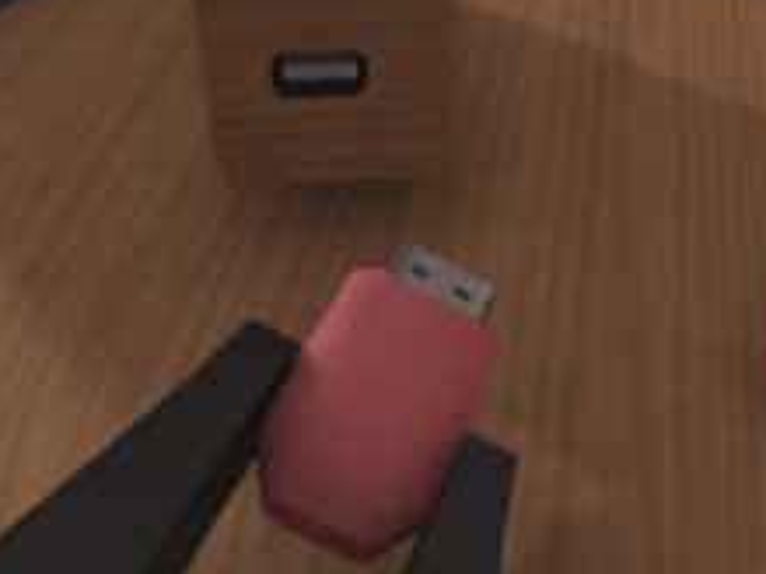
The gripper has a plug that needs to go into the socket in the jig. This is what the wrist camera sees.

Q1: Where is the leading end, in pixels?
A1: [445, 278]
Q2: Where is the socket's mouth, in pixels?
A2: [319, 74]
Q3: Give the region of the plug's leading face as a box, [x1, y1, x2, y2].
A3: [393, 237, 500, 317]
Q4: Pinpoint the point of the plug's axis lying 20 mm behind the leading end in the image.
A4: [375, 409]
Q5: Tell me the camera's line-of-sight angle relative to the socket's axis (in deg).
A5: 33.9
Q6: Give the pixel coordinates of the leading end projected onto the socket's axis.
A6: [302, 223]
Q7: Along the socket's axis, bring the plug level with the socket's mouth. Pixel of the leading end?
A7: [436, 129]
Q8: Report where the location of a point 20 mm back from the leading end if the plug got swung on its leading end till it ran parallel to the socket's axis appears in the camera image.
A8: [458, 412]
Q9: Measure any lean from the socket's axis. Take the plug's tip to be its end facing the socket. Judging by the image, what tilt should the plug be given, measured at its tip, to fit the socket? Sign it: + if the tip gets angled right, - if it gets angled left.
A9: -26.9°
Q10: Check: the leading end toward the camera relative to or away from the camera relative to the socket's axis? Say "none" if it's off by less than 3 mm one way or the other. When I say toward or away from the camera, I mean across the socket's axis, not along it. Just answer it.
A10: away
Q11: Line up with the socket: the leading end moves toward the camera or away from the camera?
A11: toward
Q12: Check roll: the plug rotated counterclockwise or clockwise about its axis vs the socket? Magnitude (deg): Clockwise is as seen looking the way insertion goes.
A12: 15.9 degrees clockwise
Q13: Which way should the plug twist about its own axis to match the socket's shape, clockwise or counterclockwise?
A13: counterclockwise
